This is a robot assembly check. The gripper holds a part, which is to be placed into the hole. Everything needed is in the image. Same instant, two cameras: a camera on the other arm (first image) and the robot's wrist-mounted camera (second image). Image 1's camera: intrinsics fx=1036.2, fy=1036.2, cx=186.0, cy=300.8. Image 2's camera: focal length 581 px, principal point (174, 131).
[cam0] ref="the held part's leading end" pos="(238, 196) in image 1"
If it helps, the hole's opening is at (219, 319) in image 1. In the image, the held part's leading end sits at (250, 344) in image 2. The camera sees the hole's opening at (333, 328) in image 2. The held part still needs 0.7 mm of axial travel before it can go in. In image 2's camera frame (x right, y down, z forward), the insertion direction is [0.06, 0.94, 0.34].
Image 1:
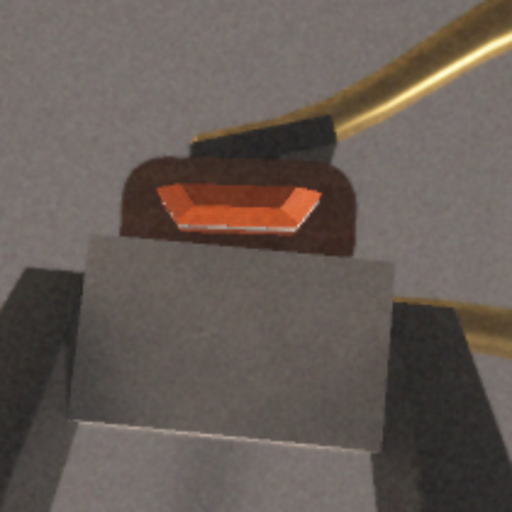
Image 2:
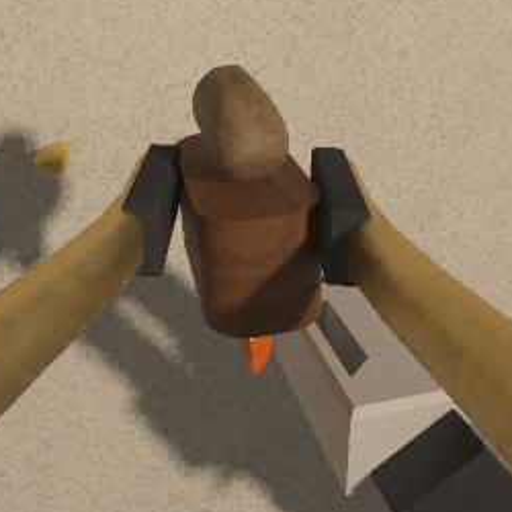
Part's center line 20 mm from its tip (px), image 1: (237, 219)
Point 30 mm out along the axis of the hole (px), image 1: (221, 339)
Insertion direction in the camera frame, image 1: [-0.04, -0.15, -0.99]
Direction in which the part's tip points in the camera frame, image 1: [-0.05, -0.11, -0.99]
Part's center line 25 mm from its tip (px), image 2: (243, 248)
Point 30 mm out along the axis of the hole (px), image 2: (338, 214)
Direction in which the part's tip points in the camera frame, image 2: [0.10, 0.93, 0.35]
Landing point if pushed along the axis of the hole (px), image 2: (250, 346)
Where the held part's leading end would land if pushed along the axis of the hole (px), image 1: (238, 195)
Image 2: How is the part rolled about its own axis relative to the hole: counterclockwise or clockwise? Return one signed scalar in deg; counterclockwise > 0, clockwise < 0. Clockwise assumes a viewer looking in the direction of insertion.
-3
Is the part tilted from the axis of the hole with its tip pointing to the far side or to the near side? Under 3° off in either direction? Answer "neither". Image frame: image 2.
neither
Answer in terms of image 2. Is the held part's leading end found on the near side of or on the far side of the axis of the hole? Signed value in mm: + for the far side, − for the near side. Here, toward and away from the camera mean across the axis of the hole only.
-8.5
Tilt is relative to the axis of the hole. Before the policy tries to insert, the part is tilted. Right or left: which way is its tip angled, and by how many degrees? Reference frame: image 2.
Right, 2 degrees
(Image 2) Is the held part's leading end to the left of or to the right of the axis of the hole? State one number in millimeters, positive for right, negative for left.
-18.7
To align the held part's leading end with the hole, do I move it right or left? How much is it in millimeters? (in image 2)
Right, 18.7 mm
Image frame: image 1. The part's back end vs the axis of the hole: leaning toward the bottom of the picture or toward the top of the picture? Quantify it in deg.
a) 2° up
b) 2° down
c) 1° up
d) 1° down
a
